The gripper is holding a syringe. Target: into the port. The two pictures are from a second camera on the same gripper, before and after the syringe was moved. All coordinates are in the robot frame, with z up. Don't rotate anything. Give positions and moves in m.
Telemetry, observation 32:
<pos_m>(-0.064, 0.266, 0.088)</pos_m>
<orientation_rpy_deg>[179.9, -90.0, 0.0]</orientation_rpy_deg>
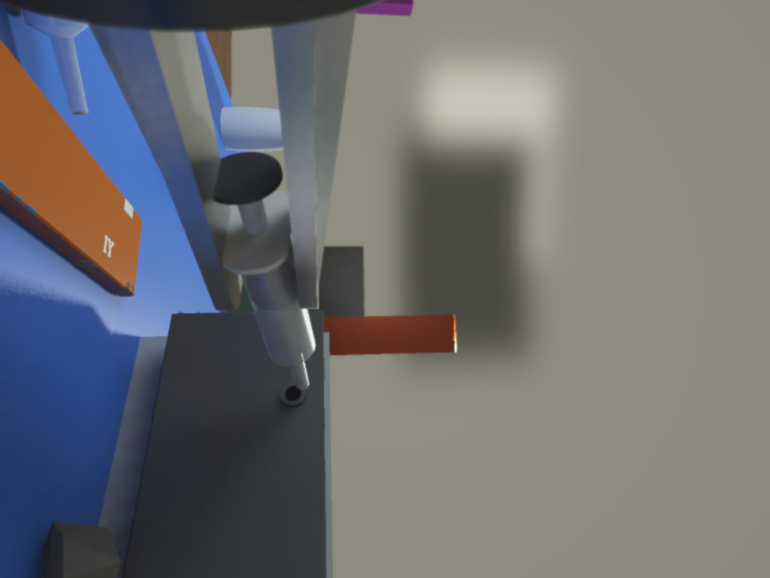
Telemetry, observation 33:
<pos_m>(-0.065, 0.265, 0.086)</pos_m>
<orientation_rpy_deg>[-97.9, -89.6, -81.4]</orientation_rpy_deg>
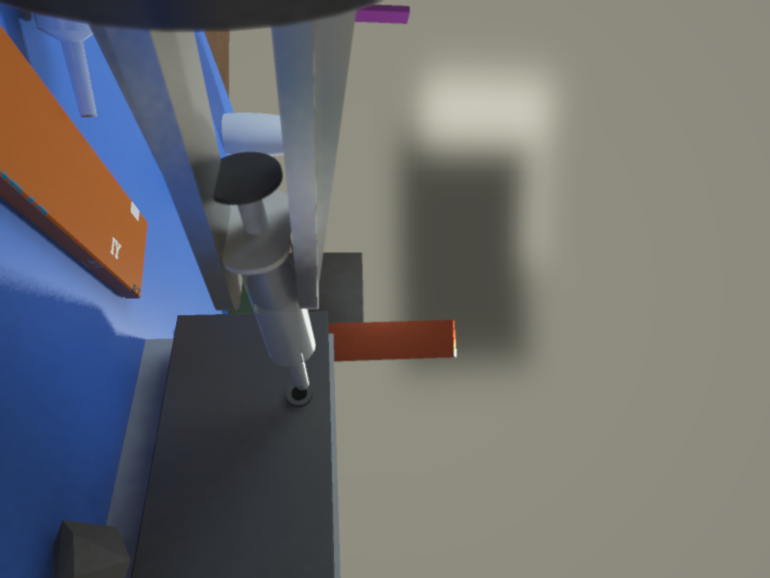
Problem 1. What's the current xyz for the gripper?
(-0.065, 0.265, 0.086)
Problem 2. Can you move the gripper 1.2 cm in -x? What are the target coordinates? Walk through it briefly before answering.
Now at (-0.065, 0.265, 0.086)
Move by (-0.012, 0.000, 0.000)
x: -0.065 - 0.012 = -0.077
y: 0.265 + 0.000 = 0.265
z: 0.086 + 0.000 = 0.086
=> (-0.077, 0.265, 0.086)
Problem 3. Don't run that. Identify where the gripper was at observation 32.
(-0.064, 0.266, 0.088)
